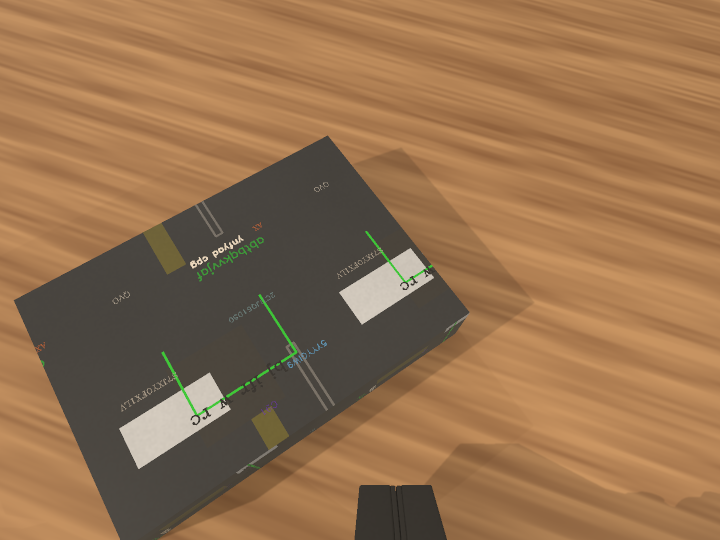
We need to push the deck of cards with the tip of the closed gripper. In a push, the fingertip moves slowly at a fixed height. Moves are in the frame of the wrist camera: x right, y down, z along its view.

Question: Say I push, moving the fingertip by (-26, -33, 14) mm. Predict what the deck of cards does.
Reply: It slides along with almost no turn.

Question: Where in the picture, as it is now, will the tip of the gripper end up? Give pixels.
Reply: (277, 349)
